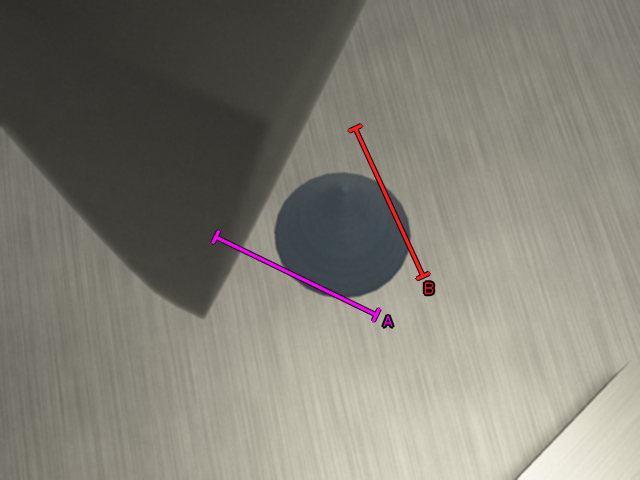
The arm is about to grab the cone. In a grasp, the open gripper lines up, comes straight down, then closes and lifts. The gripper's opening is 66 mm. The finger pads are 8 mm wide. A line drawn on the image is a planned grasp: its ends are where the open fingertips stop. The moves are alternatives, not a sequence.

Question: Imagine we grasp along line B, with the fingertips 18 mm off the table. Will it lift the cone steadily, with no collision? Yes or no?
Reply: No

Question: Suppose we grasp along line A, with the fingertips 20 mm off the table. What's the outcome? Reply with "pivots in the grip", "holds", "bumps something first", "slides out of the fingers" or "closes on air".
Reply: closes on air
